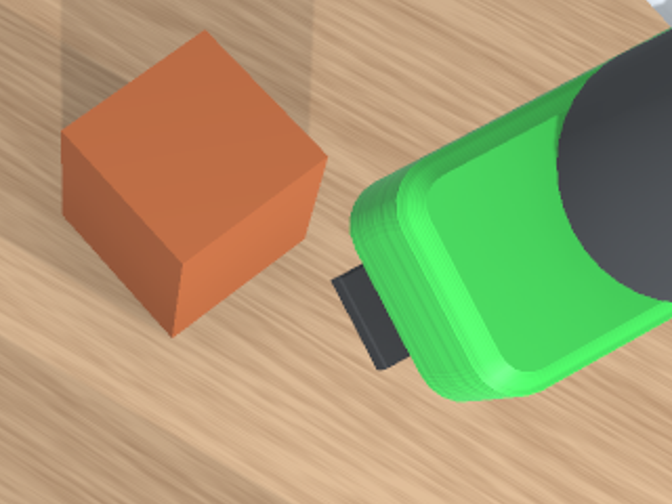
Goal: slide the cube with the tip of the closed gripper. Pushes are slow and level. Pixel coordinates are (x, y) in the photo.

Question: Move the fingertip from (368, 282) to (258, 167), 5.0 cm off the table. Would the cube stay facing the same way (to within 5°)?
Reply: No
